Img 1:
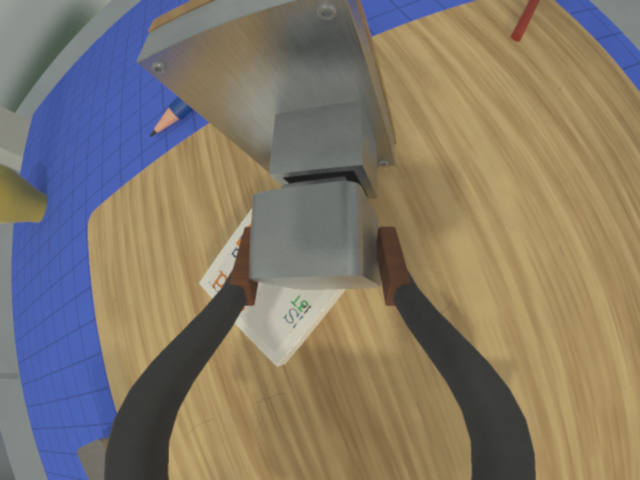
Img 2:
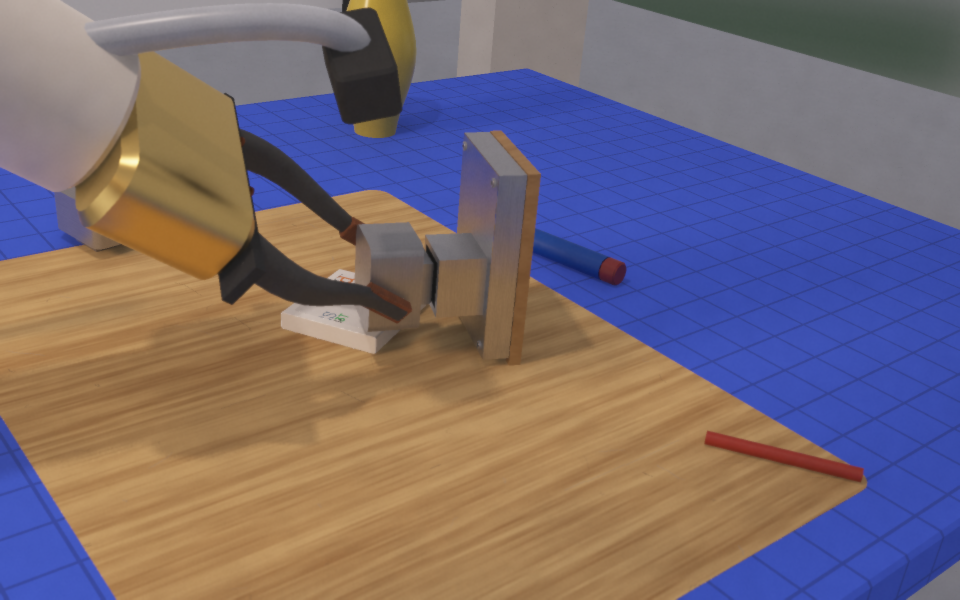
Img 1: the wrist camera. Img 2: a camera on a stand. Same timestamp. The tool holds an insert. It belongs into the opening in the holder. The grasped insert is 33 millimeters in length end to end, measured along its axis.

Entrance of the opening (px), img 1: (327, 187)
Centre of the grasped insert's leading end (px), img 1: (322, 191)
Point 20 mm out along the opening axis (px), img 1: (326, 242)
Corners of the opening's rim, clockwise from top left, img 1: (285, 178), (351, 171), (365, 195), (309, 199)
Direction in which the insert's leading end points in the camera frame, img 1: [0.00, -0.97, 0.22]
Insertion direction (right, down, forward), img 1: [0.04, -0.98, 0.21]
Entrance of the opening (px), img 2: (430, 275)
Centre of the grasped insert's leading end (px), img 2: (426, 274)
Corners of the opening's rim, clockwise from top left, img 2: (426, 245), (437, 264), (434, 306), (424, 285)
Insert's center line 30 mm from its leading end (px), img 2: (367, 277)
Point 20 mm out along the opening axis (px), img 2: (391, 277)
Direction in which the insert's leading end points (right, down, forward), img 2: [0.95, -0.07, 0.31]
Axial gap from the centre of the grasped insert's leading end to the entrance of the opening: 1.5 mm
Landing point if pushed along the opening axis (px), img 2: (429, 274)
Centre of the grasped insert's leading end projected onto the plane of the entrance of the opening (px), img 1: (322, 187)

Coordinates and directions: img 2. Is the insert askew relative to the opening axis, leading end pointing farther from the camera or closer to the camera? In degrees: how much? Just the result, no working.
Farther, 2°

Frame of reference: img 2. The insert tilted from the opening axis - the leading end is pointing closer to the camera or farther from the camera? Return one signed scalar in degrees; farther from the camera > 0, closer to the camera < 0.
2

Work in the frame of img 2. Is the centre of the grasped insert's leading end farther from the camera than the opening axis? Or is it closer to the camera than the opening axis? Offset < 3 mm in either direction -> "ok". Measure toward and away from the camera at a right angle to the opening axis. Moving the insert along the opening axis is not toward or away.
ok

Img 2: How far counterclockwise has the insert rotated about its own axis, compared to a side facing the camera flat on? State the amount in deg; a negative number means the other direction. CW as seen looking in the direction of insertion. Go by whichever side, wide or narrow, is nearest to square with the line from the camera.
-27

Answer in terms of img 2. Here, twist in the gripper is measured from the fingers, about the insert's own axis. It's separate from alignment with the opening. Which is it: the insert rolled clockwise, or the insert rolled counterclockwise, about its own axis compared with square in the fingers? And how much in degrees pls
Counterclockwise, 18°

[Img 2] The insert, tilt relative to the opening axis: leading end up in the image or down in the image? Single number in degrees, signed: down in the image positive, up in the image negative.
-1

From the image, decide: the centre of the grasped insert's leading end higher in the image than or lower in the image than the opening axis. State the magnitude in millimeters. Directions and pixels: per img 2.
Higher, 0.8 mm
